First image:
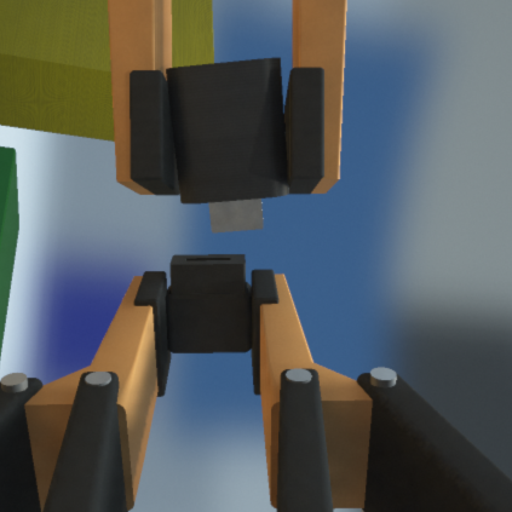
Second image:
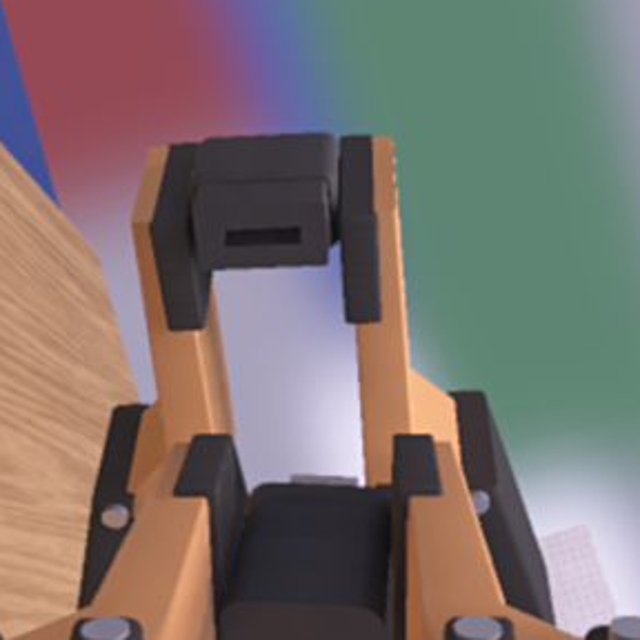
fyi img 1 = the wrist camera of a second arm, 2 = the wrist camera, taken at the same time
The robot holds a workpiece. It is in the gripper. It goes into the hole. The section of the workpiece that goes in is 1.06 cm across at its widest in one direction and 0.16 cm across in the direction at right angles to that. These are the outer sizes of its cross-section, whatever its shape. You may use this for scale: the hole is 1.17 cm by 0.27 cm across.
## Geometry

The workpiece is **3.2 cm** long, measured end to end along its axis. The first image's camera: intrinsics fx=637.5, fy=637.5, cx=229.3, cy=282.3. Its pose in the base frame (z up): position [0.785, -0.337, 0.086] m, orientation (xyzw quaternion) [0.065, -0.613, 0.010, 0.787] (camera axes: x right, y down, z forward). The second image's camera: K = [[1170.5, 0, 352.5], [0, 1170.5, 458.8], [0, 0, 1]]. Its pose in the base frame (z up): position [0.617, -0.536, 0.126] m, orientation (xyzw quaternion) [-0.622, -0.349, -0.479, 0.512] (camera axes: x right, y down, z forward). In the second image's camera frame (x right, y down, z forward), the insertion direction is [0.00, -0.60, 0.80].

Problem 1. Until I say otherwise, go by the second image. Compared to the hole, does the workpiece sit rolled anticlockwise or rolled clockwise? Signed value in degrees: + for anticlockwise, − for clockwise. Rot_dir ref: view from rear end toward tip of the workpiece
-2
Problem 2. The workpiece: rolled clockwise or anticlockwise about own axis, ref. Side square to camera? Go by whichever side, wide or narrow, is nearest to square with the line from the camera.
anticlockwise
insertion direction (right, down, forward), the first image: [0.02, 0.96, 0.28]
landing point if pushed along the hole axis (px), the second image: (327,425)
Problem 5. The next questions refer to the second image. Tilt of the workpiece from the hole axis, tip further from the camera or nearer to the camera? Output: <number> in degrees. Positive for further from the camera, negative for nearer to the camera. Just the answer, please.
-1
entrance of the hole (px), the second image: (261,237)
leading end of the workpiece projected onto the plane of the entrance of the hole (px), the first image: (238,298)
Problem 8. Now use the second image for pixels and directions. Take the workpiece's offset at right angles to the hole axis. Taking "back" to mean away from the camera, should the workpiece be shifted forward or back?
forward
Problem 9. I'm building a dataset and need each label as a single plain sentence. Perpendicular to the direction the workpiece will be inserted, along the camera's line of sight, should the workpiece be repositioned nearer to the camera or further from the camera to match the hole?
It should be repositioned nearer to the camera.
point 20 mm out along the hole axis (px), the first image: (206,182)
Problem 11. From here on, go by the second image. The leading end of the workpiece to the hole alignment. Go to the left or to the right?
left
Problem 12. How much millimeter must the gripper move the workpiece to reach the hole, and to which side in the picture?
12 mm to the left
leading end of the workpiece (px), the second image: (325,479)
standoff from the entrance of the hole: 15 mm
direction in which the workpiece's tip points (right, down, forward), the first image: [0.09, 0.96, 0.28]
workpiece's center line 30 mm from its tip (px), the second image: (303,616)
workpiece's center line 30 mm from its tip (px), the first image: (223,75)
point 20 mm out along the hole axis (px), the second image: (251,303)
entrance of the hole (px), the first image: (208,259)
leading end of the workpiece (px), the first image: (237,230)
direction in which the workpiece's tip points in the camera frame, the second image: [0.08, -0.60, 0.80]
